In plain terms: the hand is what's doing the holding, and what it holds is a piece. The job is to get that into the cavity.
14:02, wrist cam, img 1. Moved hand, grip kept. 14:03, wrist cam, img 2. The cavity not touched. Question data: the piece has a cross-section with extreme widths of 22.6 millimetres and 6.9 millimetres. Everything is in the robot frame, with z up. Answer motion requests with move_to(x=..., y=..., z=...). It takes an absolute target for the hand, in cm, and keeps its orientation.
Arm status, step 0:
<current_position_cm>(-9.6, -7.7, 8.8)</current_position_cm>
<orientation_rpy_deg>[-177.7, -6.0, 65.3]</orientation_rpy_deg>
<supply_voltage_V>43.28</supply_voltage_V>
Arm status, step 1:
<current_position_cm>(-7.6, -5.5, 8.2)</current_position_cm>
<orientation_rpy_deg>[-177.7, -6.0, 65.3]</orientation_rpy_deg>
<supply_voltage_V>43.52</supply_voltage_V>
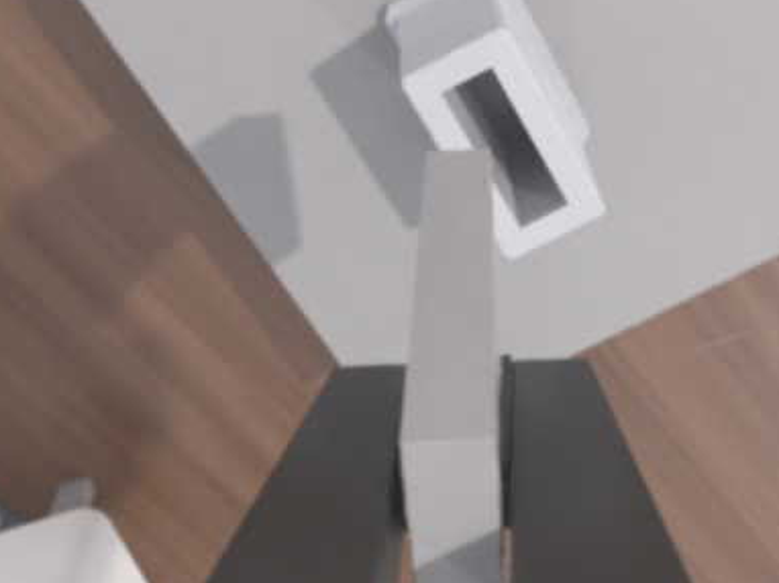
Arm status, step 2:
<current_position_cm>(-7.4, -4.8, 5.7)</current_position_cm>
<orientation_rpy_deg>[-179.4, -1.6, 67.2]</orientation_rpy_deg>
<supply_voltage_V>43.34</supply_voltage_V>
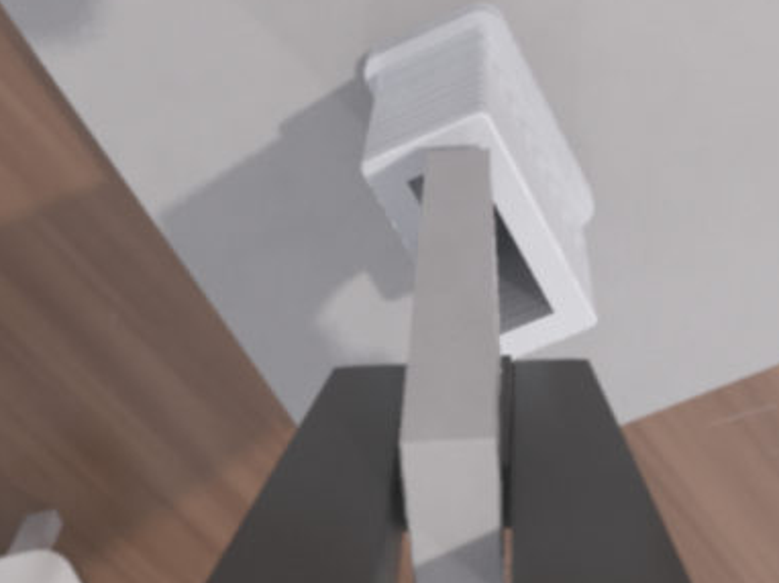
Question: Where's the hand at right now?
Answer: (-7.4, -4.8, 5.7)
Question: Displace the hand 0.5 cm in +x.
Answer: move_to(x=-6.9, y=-4.8, z=5.7)
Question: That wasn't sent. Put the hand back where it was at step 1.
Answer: move_to(x=-7.6, y=-5.5, z=8.2)
